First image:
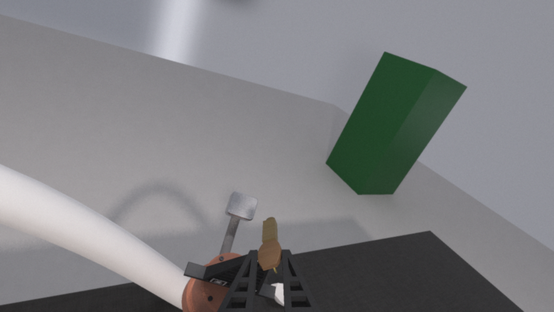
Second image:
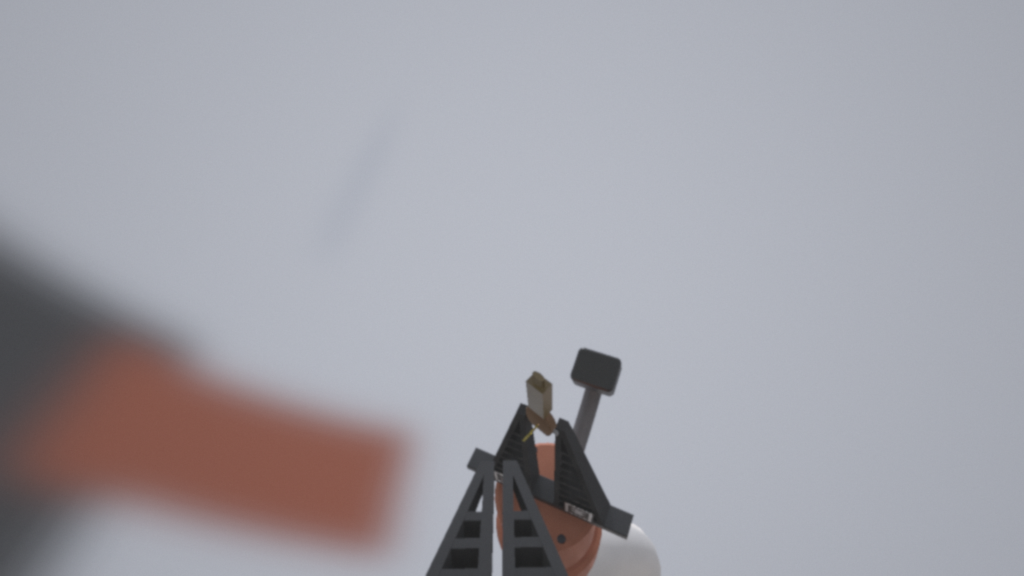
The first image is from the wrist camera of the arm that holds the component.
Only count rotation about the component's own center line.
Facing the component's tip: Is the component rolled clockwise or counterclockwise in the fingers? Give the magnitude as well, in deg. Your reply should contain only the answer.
clockwise, 18 degrees
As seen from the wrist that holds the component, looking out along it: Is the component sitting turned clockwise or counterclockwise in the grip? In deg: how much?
counterclockwise, 18 degrees
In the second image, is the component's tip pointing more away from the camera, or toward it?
toward
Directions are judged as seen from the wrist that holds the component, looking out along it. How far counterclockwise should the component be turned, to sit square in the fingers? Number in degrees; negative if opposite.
-18
